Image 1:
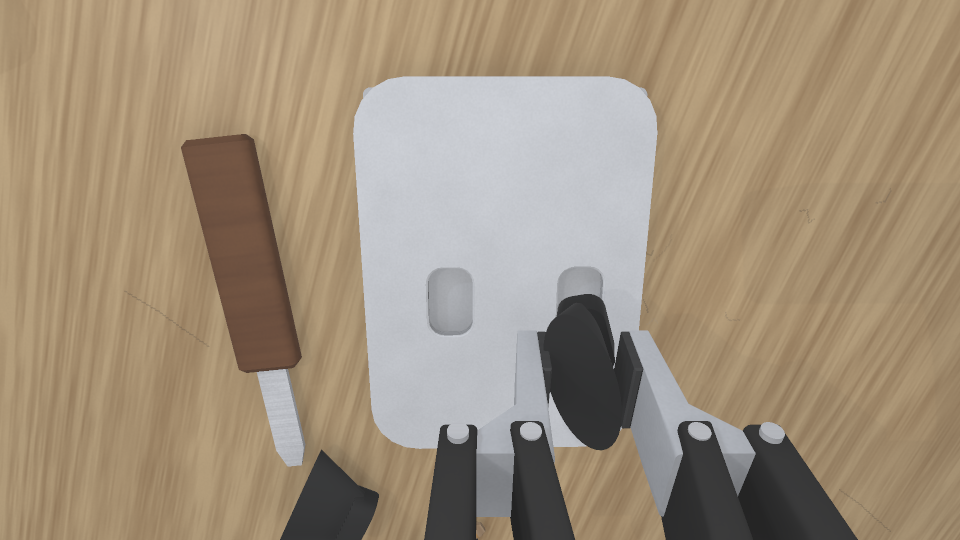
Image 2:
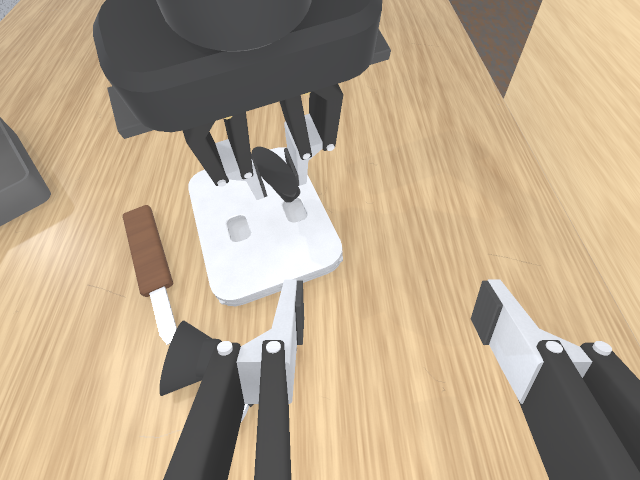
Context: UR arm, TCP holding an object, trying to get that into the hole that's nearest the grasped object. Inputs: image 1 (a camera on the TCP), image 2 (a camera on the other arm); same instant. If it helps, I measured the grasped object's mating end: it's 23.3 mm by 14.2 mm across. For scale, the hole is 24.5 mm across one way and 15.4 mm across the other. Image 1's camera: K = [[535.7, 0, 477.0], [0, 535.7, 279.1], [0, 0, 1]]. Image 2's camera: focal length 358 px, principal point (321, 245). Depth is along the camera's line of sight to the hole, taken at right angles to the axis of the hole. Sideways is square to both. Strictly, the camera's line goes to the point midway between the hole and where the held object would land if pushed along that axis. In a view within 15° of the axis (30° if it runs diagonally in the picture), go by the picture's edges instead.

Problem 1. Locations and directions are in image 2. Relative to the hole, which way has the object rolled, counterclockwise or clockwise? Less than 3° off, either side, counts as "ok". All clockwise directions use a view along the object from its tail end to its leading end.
Counterclockwise
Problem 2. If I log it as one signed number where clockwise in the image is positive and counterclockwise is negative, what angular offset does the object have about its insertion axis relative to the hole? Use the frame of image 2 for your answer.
-16.9°
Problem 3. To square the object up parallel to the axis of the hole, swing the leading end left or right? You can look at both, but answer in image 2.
Left
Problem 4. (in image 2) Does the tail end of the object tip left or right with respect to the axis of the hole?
Left
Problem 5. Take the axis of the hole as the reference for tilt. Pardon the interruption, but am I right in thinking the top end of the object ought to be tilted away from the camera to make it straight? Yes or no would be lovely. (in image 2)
Yes
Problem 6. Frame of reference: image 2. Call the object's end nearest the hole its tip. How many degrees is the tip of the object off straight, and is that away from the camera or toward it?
15.1°, away from the camera
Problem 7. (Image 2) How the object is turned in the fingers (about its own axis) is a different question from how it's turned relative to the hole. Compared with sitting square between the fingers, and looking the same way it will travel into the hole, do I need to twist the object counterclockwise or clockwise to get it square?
clockwise
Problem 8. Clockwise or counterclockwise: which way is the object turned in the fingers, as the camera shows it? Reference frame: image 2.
counterclockwise
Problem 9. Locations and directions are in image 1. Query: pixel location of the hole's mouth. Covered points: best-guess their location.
(580, 302)
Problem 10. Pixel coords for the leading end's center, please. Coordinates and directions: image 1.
(586, 325)
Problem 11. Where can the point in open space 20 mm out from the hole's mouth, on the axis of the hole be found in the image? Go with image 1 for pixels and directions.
(593, 323)
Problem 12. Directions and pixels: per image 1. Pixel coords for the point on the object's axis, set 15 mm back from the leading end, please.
(584, 355)
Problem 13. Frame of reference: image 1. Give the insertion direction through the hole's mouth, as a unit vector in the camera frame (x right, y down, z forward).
[-0.02, -0.29, 0.96]
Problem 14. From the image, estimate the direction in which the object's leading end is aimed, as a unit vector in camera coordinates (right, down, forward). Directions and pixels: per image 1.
[0.20, -0.50, 0.85]
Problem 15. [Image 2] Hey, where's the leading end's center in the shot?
(286, 188)
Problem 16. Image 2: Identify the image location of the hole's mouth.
(294, 208)
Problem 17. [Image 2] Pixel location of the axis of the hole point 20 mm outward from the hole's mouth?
(291, 191)
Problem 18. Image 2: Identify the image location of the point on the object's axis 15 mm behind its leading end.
(280, 179)
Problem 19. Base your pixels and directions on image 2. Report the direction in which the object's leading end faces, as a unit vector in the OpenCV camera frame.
[0.19, 0.28, 0.94]
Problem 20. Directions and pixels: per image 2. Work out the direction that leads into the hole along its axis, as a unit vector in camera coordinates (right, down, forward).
[0.07, 0.55, 0.83]
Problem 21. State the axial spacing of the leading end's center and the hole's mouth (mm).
23.3
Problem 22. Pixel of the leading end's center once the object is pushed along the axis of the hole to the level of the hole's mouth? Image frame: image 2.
(290, 209)
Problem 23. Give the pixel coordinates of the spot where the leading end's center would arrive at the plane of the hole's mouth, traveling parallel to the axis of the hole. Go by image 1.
(572, 300)
